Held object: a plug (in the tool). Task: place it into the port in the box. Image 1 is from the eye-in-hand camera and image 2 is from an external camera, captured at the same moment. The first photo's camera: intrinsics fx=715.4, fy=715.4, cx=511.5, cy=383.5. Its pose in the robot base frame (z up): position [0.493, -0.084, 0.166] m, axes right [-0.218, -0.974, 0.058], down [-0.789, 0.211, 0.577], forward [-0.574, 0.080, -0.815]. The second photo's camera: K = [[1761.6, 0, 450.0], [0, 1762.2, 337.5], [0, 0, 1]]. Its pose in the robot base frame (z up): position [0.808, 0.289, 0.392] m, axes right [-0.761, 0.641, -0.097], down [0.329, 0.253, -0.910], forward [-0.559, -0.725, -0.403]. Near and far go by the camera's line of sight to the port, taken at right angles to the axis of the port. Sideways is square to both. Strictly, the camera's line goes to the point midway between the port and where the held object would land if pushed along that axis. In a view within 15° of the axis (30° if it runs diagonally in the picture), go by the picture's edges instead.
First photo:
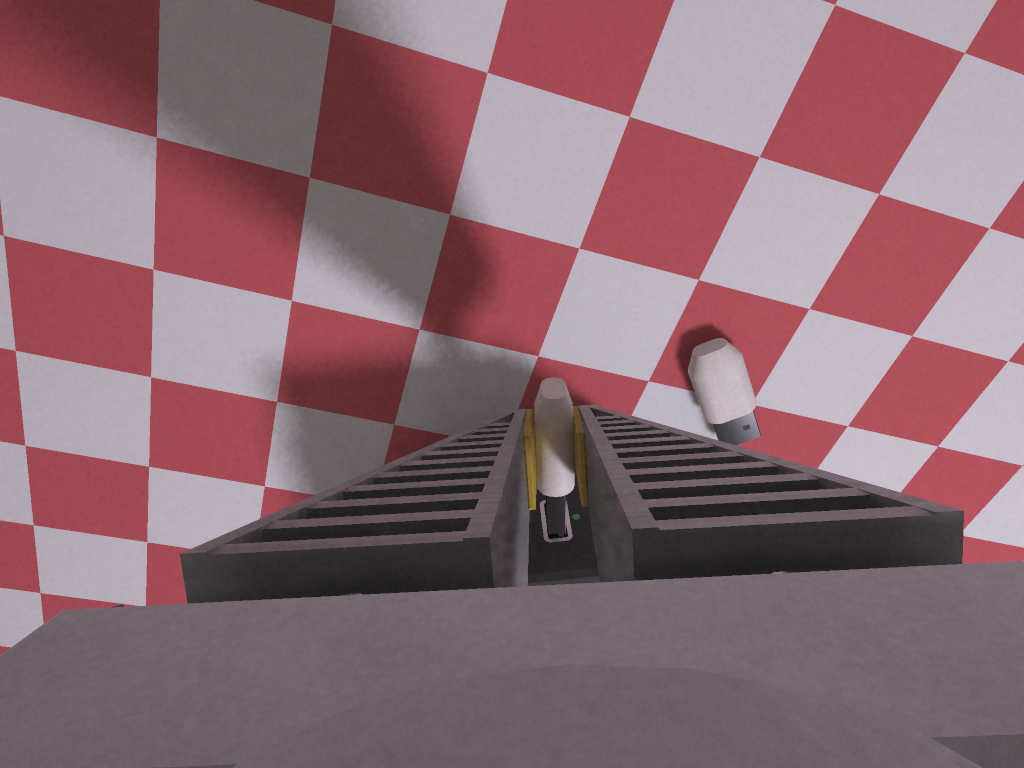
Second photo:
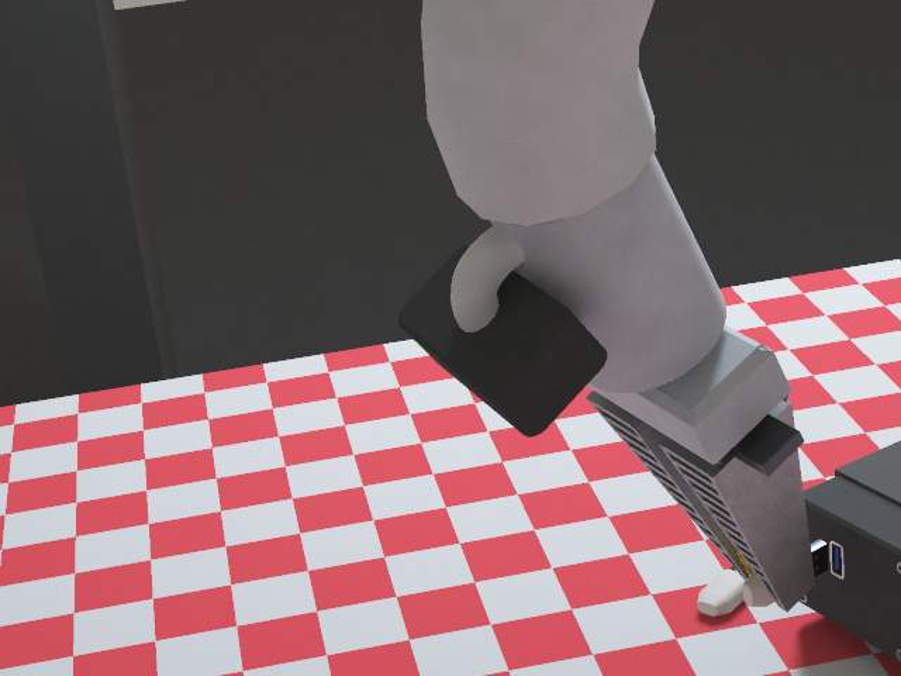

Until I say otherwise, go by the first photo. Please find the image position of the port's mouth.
[555, 519]
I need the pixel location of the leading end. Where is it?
[555, 517]
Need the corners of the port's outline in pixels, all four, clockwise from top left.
[543, 503], [562, 501], [568, 537], [548, 539]
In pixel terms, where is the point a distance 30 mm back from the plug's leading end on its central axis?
[553, 412]
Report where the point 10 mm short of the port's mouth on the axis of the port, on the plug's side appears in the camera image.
[553, 491]
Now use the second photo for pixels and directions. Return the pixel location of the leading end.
[824, 553]
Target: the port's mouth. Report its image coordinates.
[836, 559]
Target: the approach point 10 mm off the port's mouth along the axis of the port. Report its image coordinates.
[816, 569]
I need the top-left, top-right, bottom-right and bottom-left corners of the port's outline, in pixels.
[832, 542], [841, 548], [841, 576], [832, 571]
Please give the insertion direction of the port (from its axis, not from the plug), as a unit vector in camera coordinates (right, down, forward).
[0.84, -0.29, 0.46]
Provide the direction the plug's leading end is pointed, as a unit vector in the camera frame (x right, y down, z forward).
[0.85, -0.37, 0.37]
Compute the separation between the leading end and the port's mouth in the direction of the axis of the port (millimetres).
6.3 mm
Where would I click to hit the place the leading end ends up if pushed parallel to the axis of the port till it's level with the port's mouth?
[837, 547]
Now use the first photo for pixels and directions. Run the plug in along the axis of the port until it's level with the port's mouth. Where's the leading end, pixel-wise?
[557, 535]
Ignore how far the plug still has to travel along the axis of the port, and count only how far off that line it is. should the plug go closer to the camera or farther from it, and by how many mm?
farther from the camera, 5.3 mm
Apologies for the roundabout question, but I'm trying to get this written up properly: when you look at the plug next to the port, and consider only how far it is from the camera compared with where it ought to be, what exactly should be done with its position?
Move it farther from the camera
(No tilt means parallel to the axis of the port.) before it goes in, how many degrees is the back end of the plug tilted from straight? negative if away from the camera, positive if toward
-6°
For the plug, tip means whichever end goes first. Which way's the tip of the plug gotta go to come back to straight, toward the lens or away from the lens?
Away
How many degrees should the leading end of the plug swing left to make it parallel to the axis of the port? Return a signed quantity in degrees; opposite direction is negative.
-2
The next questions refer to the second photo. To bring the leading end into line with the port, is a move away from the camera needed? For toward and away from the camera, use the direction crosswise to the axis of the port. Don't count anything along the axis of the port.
yes
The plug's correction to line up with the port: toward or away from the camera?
Away
